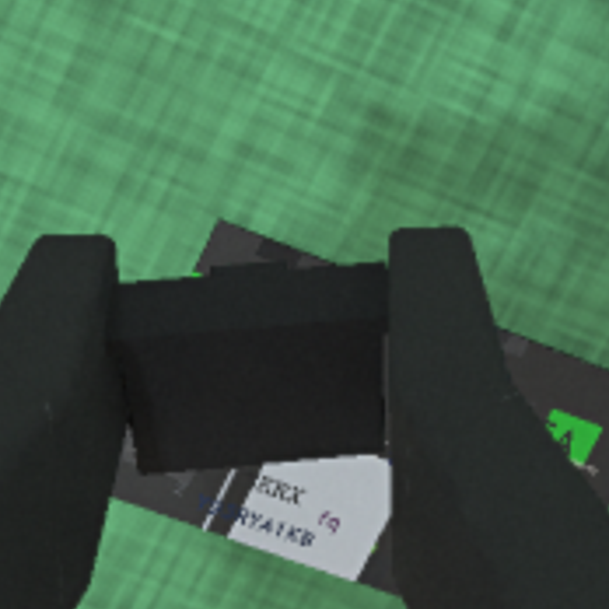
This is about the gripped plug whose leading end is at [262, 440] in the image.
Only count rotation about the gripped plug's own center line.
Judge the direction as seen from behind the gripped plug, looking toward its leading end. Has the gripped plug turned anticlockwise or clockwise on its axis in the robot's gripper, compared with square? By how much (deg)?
anticlockwise, 4°
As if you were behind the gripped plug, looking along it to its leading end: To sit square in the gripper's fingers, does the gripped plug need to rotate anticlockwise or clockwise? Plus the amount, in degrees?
clockwise, 4°
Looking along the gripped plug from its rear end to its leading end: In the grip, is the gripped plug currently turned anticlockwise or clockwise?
anticlockwise
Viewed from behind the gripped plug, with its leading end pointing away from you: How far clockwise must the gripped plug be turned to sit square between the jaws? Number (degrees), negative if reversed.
+4
